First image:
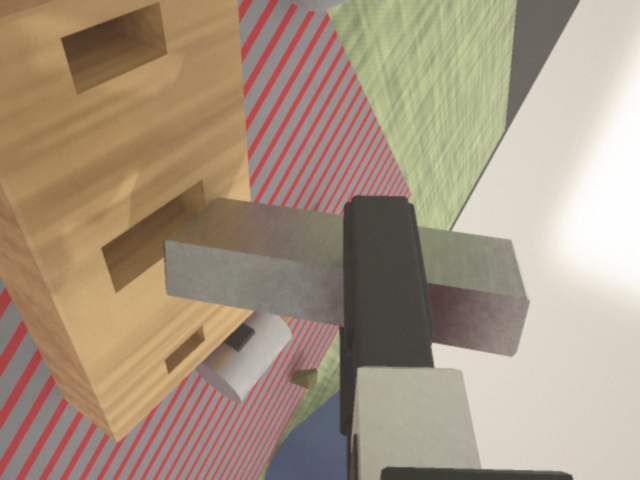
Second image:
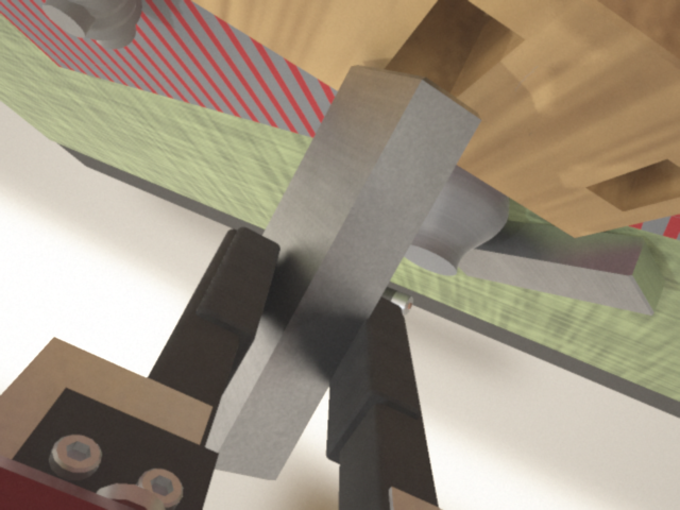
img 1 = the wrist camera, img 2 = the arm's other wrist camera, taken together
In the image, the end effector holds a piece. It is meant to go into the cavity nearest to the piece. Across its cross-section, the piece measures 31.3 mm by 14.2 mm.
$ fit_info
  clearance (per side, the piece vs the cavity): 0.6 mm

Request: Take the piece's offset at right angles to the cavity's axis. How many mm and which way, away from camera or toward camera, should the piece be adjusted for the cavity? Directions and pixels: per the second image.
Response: 3.8 mm toward the camera.
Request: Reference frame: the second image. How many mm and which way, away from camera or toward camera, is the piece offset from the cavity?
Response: 3.8 mm away from the camera.
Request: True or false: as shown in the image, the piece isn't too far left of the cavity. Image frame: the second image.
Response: False
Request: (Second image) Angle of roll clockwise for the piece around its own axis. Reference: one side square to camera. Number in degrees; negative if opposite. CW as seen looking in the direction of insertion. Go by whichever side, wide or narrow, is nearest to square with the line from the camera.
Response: 27
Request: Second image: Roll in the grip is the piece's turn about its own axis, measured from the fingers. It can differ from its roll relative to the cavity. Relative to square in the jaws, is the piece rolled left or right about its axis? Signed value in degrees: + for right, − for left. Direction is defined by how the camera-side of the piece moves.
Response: 18
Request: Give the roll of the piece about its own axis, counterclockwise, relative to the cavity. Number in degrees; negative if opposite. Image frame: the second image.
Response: -19
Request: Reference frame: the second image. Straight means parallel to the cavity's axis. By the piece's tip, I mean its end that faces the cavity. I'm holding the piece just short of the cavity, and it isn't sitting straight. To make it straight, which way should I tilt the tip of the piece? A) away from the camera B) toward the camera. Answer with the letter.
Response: A
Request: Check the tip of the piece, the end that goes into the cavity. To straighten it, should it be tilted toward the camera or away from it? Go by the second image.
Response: Away from it
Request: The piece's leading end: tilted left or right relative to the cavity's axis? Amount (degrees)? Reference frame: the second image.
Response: right, 2 degrees
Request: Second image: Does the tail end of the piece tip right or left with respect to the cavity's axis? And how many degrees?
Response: left, 2 degrees
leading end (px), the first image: (191, 241)
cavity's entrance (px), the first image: (160, 234)
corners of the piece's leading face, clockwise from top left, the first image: (163, 241), (213, 200), (213, 241), (165, 289)
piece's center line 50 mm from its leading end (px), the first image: (385, 272)
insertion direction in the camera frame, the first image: [-0.82, -0.41, 0.40]
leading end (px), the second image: (412, 86)
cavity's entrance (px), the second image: (444, 58)
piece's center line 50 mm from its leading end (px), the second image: (292, 307)
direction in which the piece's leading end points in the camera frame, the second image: [0.48, -0.87, -0.15]
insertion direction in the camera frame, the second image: [0.44, -0.87, 0.23]
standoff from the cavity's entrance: 6.1 mm
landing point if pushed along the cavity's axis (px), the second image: (425, 61)
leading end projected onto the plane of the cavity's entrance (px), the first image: (174, 232)
